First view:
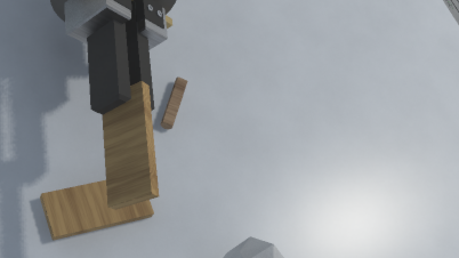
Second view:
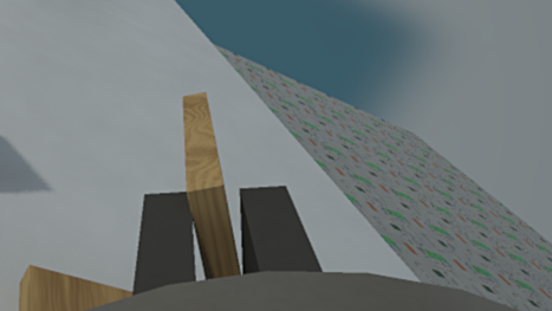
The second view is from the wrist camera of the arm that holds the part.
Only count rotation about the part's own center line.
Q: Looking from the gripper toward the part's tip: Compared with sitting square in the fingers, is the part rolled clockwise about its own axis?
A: No
